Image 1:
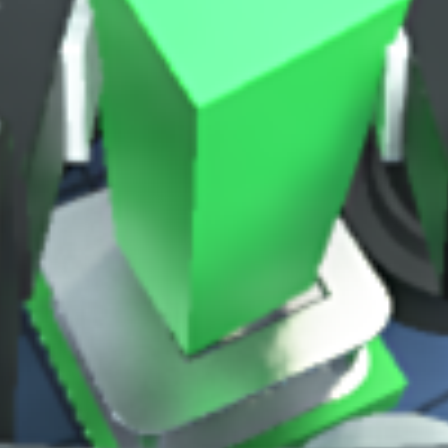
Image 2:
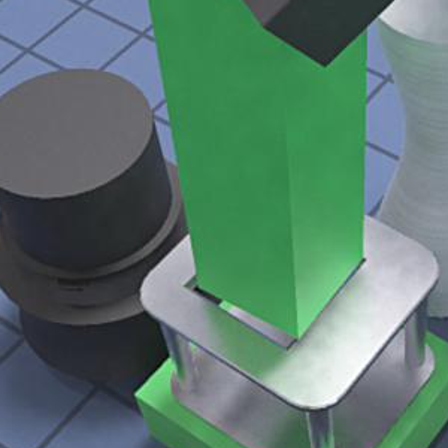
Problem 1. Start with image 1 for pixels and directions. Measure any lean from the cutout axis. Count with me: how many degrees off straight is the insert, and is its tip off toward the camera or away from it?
2.9 degrees, away from the camera.

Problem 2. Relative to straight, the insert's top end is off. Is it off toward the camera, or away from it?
toward

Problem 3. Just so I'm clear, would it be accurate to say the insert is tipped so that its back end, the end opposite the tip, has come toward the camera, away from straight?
Yes

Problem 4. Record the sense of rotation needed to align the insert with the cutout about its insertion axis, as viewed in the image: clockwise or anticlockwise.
clockwise

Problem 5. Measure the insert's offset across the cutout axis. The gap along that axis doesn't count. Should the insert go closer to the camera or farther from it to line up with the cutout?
Farther

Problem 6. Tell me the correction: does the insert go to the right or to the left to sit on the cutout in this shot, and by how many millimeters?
To the right, 1.7 millimeters

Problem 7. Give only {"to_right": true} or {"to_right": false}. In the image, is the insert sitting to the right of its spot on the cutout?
{"to_right": false}

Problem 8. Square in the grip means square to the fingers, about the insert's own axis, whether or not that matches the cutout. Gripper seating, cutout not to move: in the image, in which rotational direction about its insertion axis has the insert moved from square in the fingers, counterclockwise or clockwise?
Counterclockwise
